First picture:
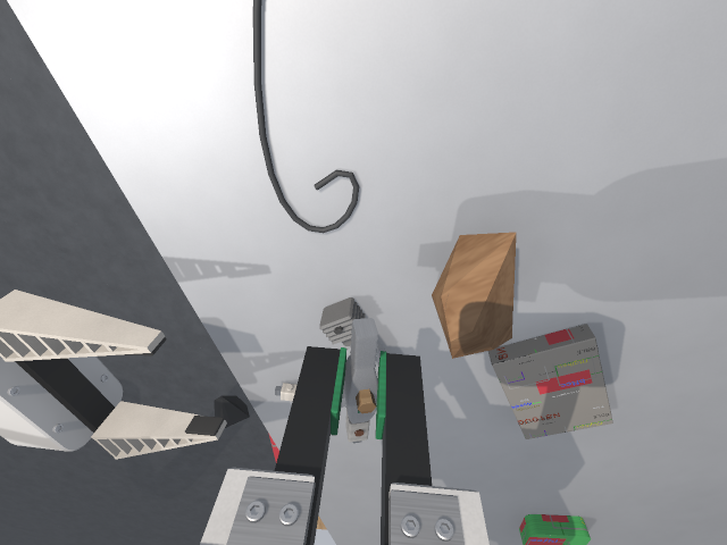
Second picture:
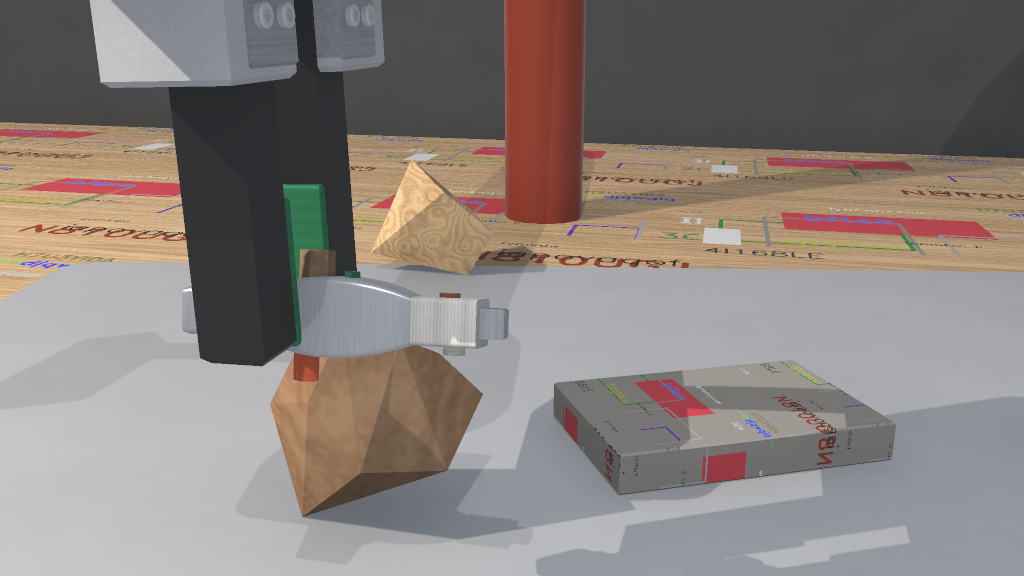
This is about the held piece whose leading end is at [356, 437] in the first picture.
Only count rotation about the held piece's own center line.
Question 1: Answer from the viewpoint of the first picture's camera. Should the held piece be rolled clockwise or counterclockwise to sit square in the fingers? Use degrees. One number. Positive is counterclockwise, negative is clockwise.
-13.9
